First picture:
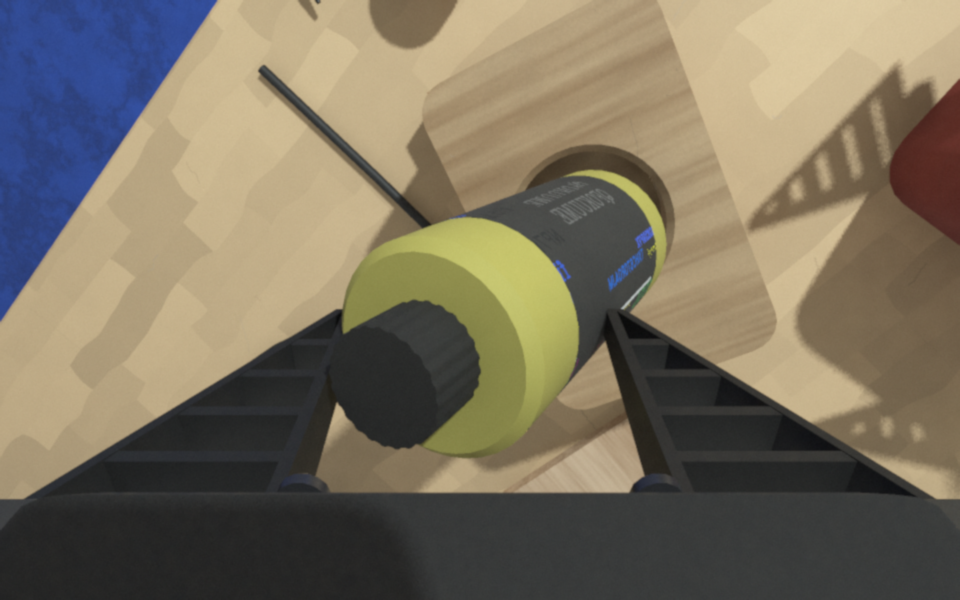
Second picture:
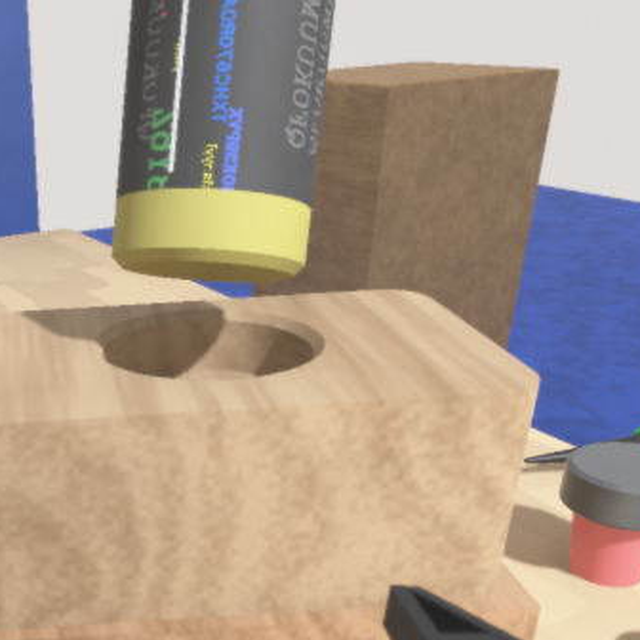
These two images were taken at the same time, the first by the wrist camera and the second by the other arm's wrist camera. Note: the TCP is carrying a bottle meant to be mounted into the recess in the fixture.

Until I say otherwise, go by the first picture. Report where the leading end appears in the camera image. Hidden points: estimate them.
(595, 241)
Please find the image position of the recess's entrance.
(589, 229)
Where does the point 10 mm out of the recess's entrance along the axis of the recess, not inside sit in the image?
(590, 236)
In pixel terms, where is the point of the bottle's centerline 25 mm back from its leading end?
(560, 265)
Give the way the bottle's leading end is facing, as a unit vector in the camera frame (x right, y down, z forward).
[0.48, -0.30, 0.83]
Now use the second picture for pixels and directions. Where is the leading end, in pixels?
(205, 272)
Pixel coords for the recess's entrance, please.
(206, 341)
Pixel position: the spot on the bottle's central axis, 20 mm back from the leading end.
(216, 165)
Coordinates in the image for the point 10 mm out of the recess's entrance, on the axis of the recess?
(208, 292)
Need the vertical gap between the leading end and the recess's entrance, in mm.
14.3
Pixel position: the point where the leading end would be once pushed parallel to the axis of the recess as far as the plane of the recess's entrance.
(203, 342)
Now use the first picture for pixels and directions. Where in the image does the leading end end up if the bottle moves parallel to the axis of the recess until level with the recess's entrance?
(593, 230)
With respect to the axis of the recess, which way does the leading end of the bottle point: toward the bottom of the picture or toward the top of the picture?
Up
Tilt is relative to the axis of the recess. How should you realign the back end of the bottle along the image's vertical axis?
Tilt it up
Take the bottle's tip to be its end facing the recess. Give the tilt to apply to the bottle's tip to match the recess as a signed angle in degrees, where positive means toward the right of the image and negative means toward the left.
-21°
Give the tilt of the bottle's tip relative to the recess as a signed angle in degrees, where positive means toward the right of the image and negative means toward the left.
+21°
